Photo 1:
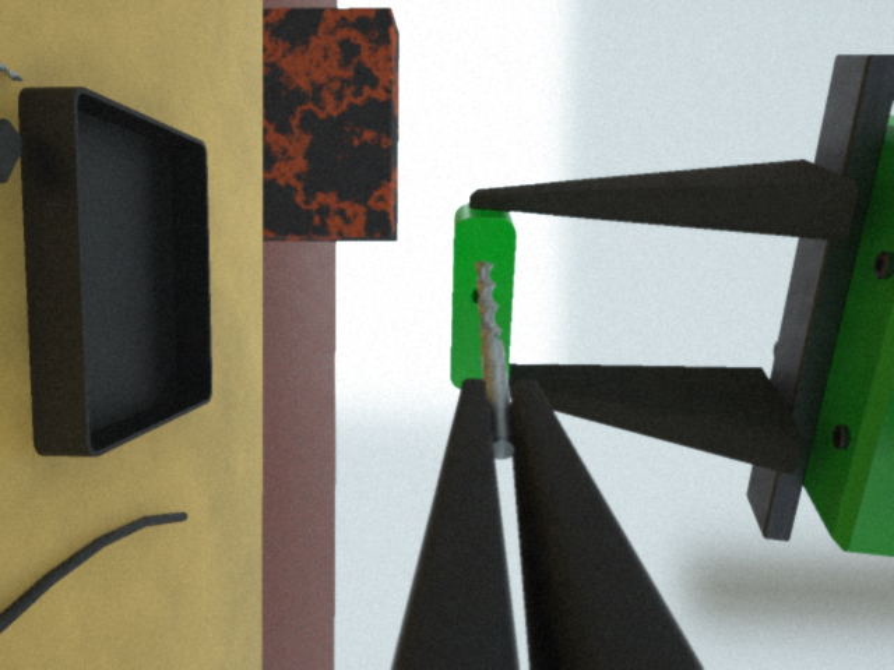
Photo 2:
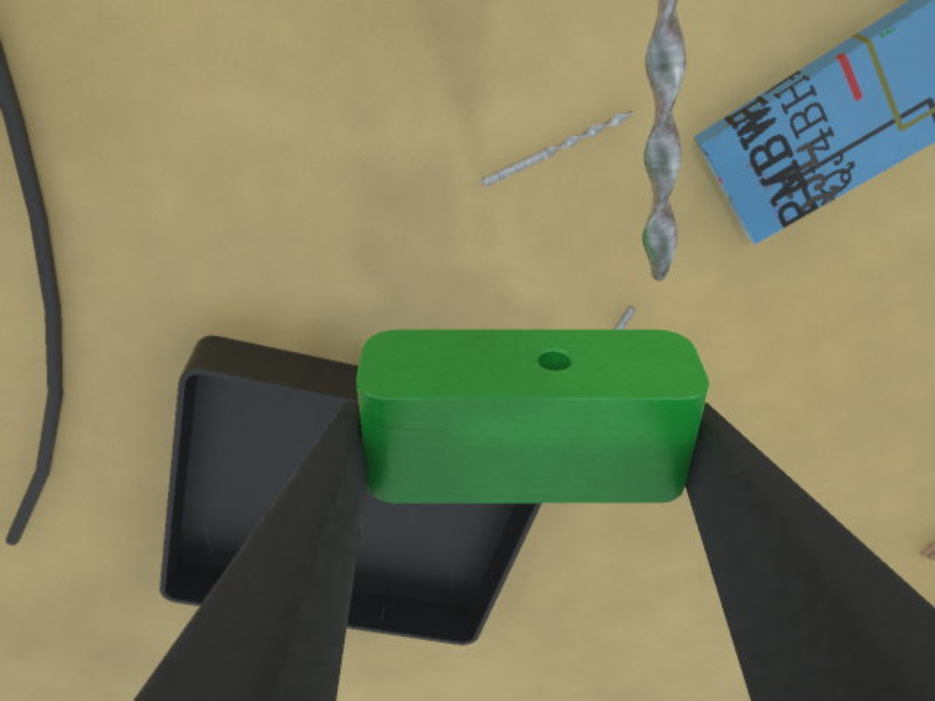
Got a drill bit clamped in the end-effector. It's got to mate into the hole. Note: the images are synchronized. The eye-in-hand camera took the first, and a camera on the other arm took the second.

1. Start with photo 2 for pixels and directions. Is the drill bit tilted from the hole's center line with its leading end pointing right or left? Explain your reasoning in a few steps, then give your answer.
Leading end at [658, 272]
20 mm back along its center line: [664, 77]
If it were straight, that would be at [692, 75]
The difference has a component of 27.5 px left
At about 11.66 px/mm, that's 27.5 / 11.66 = 2.4 mm
Its tail end leans asin(2.4 / 20) = 7° that way, so its leading end points right
Answer: Right

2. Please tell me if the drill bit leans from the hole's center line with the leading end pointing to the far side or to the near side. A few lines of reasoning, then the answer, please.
If it were straight, the drill bit would be seen about 61° from end-on
It's seen about 59° from end-on
Its tail end leans 61 - 59 = 2° to the near side, so its leading end points to the far side
Answer: Far side

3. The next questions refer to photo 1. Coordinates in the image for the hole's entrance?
[480, 296]

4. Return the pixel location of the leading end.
[484, 264]

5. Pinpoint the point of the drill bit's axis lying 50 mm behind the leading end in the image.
[499, 417]

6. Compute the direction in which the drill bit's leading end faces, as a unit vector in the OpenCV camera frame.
[0.01, -0.47, 0.88]

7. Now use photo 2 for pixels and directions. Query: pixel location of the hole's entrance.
[554, 359]

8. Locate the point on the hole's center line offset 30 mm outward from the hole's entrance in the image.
[577, 89]

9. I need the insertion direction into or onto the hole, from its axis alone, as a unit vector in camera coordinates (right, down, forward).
[0.00, 0.81, 0.59]

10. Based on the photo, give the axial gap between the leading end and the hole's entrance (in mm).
11.3 mm

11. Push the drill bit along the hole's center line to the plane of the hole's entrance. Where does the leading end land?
[643, 359]

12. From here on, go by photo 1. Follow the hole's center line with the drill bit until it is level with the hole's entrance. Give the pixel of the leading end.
[482, 249]
